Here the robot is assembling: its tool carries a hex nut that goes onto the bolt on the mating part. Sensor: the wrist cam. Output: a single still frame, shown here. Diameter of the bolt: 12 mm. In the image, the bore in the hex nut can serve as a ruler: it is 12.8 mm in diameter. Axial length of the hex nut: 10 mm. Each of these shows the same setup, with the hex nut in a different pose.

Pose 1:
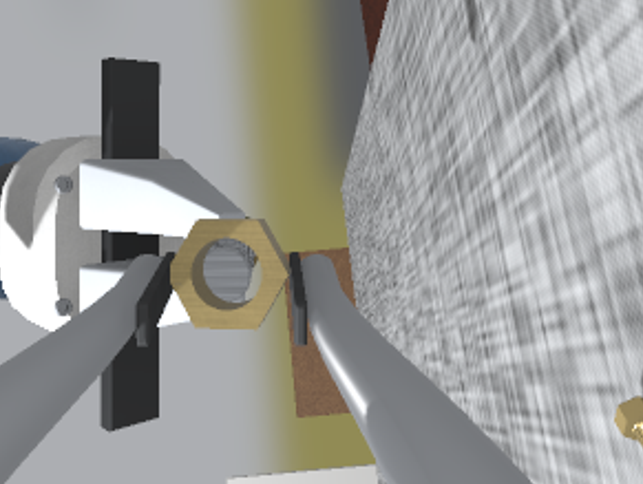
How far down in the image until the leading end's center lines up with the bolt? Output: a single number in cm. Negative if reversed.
0.33
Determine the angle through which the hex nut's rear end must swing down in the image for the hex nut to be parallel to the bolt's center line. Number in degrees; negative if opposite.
4
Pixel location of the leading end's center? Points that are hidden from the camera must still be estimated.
(235,268)
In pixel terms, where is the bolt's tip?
(222,276)
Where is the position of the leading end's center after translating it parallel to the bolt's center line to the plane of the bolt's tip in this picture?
(238,260)
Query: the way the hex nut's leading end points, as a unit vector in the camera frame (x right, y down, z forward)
[0.11, 0.08, 0.99]

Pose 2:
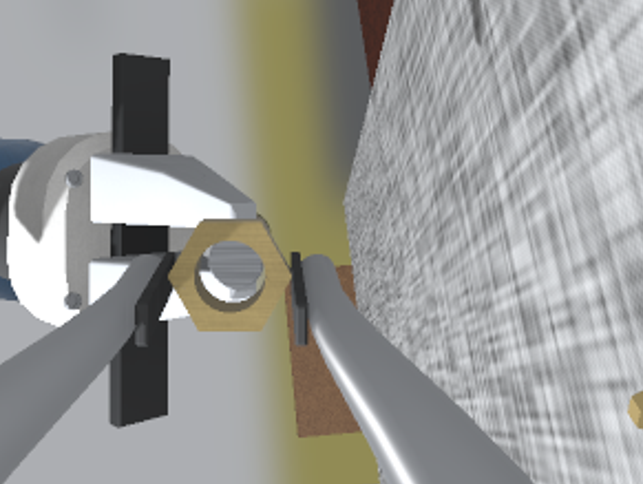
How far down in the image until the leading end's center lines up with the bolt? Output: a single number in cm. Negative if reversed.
0.00
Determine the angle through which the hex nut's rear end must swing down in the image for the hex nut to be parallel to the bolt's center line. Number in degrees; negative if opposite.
0
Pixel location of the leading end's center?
(233,268)
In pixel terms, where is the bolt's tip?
(236,261)
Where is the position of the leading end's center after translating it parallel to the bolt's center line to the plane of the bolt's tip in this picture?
(236,261)
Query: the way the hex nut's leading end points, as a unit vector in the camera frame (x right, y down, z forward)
[0.00, 0.04, 1.00]

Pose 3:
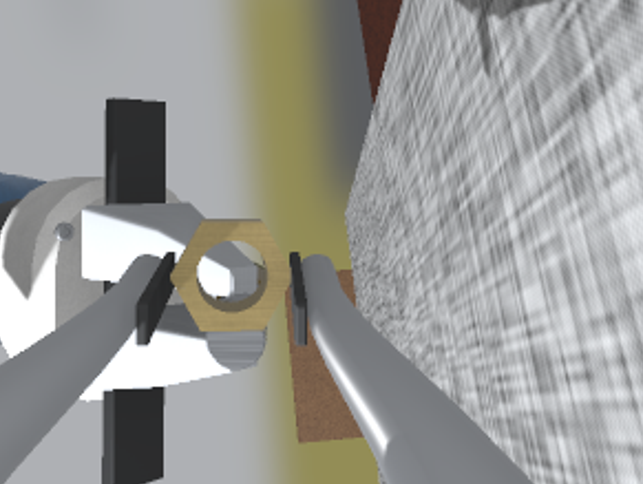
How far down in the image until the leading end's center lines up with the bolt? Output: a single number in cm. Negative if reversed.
1.39
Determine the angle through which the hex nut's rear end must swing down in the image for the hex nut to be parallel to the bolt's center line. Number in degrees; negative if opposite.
0
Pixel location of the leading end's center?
(230,268)
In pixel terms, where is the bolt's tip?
(235,340)
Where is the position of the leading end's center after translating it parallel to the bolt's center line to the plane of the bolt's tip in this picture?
(231,268)
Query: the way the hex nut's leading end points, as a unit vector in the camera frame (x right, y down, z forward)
[-0.09, 0.04, 1.00]

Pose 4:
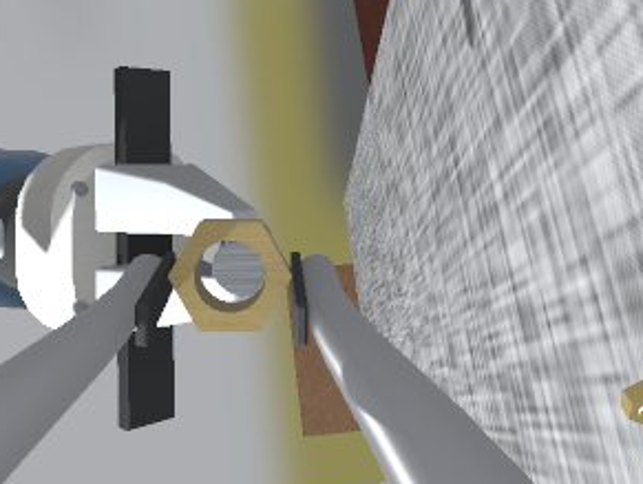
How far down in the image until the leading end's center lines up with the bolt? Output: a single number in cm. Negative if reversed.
0.22
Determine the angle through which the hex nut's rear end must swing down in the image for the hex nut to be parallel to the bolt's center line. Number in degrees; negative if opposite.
0
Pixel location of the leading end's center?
(233,268)
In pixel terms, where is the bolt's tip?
(238,268)
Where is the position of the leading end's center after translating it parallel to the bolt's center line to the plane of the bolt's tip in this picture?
(237,258)
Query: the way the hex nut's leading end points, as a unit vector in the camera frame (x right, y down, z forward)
[0.00, 0.04, 1.00]

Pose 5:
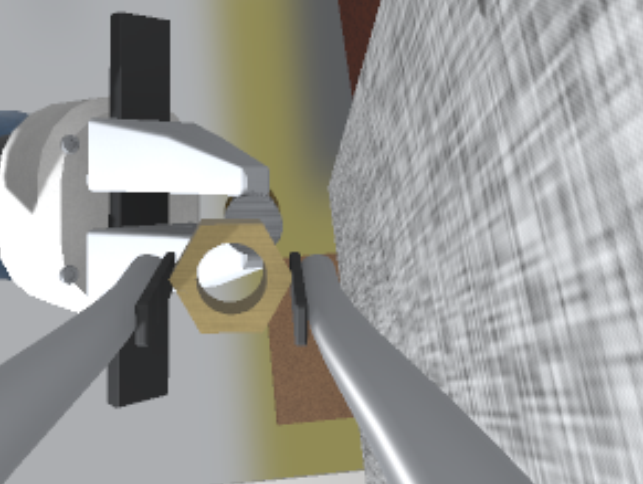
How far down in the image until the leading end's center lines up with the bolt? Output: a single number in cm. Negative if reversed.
-0.82
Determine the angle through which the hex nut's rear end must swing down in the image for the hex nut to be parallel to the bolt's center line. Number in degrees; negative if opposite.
-1
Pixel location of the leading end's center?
(230,268)
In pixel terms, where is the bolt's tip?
(253,225)
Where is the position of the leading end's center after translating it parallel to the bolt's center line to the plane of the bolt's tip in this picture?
(230,268)
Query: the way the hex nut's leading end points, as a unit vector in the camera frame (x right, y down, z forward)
[-0.09, 0.00, 1.00]

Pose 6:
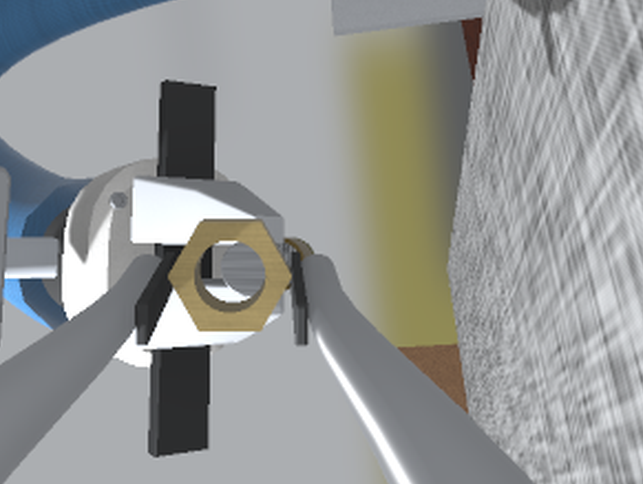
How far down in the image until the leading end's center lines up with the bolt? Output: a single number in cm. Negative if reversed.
-0.01
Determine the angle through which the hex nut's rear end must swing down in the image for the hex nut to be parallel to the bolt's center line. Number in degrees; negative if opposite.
-6
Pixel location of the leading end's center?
(233,268)
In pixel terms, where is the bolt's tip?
(248,267)
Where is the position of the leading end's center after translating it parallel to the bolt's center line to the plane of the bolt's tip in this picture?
(241,267)
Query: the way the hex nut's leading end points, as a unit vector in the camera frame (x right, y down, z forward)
[0.00, 0.04, 1.00]
